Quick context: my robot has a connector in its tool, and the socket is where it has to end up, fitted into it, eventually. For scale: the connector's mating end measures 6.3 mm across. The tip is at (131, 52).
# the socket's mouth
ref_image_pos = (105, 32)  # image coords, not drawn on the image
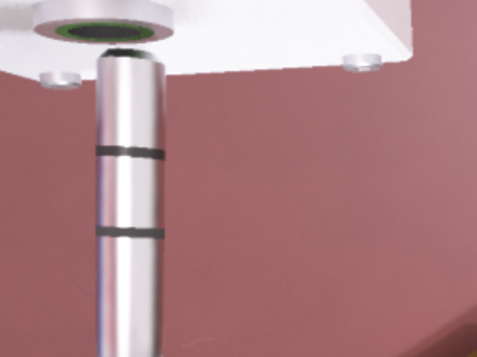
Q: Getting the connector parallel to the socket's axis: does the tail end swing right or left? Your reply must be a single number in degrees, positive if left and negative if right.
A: -5

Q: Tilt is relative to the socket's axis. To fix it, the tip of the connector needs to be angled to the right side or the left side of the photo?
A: It needs to be angled to the left side.

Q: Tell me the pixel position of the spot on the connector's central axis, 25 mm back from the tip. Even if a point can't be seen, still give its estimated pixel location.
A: (130, 313)

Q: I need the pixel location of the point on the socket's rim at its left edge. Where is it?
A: (67, 31)

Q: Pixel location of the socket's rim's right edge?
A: (142, 32)

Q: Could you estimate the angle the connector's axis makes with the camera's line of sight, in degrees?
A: 82°

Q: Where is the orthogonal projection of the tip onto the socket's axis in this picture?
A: (106, 50)

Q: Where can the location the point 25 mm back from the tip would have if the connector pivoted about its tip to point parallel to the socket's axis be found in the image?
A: (152, 314)

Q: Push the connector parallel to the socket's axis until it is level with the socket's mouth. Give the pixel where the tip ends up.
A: (129, 34)
